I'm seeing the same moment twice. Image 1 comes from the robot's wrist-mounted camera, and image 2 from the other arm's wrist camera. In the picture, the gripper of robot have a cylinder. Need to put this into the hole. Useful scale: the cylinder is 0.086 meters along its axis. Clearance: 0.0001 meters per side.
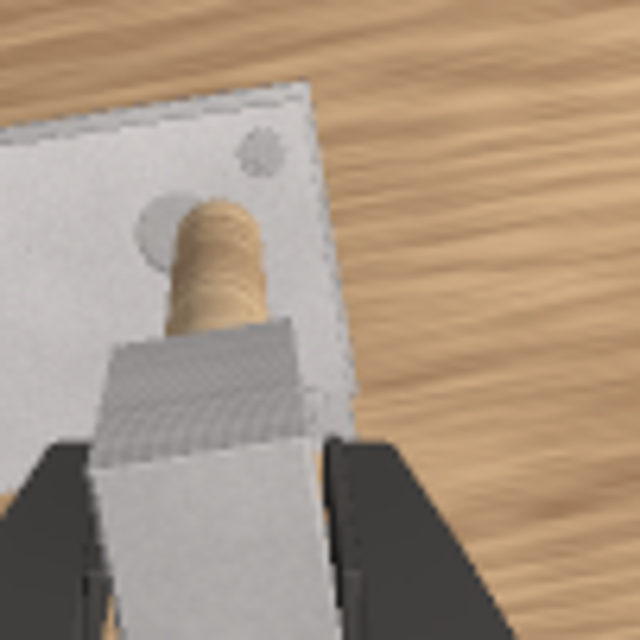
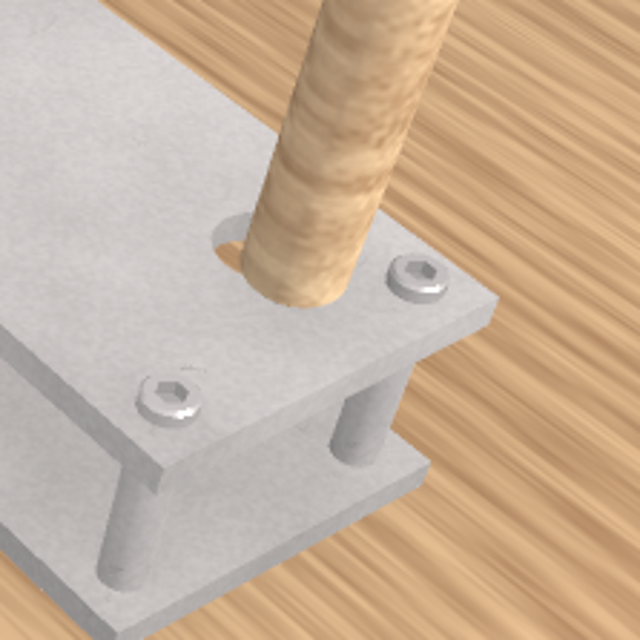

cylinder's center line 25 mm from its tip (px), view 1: (217, 300)
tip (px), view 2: (292, 273)
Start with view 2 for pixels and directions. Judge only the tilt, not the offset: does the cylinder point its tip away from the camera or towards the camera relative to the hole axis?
away
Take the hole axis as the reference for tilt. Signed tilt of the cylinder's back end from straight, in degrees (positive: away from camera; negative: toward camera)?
-5°
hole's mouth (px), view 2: (266, 246)
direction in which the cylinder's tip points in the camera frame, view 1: [0.00, -0.16, 0.99]
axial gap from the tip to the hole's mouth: 0.6 mm
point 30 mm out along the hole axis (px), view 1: (146, 293)
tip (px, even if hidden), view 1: (218, 240)
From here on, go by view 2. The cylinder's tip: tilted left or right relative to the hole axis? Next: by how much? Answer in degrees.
left, 2 deg
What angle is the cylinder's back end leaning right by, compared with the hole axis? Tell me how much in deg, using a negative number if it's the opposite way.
+2
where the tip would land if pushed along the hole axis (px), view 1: (218, 239)
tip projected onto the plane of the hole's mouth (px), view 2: (290, 278)
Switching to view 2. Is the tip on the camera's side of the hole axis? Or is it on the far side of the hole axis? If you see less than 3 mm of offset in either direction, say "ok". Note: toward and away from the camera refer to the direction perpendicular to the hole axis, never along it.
camera's side
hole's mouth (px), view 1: (179, 234)
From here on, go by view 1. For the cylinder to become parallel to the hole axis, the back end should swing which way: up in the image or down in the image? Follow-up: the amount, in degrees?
up, 3 deg
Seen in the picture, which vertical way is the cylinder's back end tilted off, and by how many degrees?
Down, 3°
